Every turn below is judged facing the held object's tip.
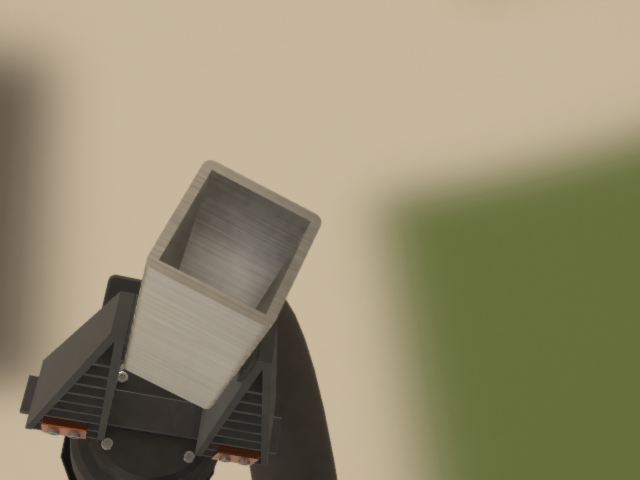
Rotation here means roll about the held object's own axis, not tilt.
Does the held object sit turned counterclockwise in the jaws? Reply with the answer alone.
No
